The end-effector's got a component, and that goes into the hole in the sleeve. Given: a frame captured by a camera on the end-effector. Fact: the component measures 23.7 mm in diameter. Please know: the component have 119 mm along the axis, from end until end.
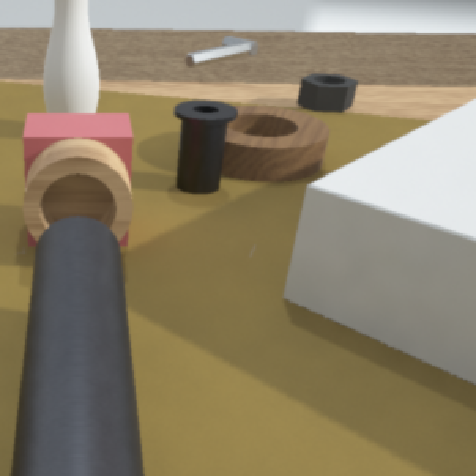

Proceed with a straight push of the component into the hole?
Yes. It's lined up and straight, so push it straight in.
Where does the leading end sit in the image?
(78, 255)
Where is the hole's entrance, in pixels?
(78, 210)
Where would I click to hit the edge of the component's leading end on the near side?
(77, 216)
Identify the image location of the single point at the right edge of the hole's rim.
(116, 210)
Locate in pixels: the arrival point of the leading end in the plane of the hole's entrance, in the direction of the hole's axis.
(77, 209)
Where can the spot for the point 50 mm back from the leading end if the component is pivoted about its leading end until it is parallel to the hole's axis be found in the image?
(78, 368)
